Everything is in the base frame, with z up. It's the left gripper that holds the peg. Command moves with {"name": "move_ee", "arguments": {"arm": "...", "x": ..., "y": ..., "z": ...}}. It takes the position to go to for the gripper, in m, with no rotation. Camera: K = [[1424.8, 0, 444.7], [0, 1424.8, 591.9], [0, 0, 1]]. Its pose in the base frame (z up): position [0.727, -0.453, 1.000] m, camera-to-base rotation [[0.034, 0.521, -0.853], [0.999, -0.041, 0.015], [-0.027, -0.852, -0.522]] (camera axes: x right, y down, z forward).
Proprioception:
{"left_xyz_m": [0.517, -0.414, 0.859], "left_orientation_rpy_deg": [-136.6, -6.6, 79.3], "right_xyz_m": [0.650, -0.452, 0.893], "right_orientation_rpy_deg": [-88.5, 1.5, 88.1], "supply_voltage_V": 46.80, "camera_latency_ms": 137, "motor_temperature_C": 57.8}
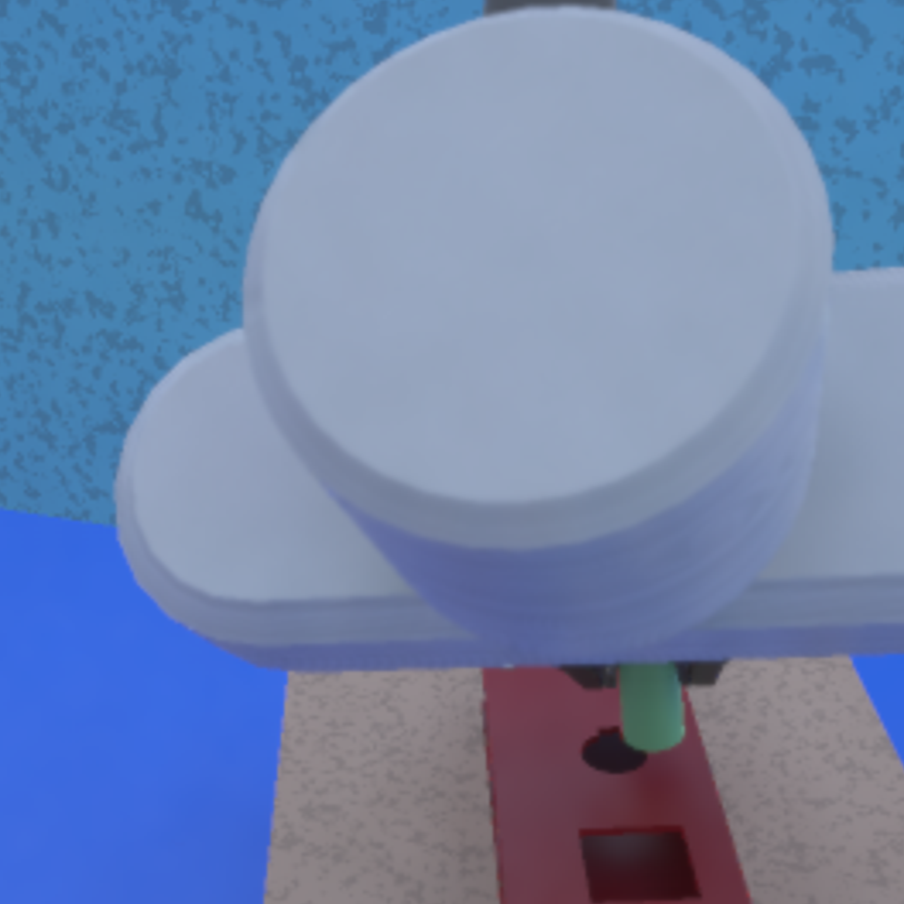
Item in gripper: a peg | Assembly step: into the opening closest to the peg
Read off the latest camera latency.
137 ms

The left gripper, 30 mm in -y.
{"name": "move_ee", "arguments": {"arm": "left", "x": 0.517, "y": -0.444, "z": 0.859}}

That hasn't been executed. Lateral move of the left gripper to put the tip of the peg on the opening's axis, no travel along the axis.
{"name": "move_ee", "arguments": {"arm": "left", "x": 0.514, "y": -0.421, "z": 0.859}}
